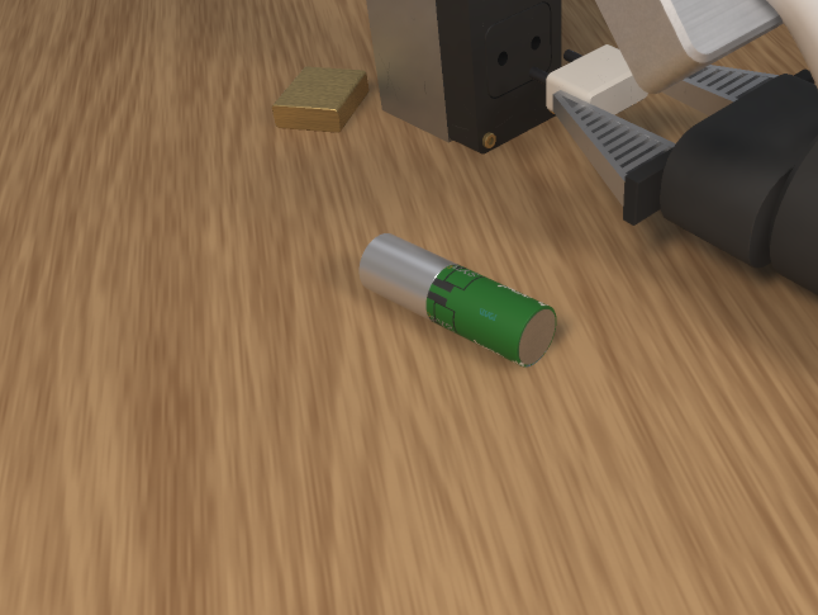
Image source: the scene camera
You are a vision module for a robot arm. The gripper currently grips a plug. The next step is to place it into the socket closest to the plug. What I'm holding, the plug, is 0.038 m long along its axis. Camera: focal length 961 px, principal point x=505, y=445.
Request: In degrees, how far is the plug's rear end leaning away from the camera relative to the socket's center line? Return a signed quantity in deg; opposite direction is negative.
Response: -1
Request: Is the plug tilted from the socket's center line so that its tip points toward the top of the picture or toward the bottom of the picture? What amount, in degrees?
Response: up, 3°
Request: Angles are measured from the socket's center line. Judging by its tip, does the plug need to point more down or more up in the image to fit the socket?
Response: down
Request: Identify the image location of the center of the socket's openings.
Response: x=519, y=50
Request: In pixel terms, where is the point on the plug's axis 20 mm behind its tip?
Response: x=585, y=80
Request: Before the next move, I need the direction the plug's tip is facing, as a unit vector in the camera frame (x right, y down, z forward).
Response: [-0.67, -0.54, 0.51]
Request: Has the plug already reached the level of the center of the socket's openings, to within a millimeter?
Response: no
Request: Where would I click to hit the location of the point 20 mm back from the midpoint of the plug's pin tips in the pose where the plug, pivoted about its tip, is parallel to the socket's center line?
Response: x=586, y=77
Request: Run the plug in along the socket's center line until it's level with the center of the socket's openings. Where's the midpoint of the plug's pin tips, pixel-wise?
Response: x=519, y=51
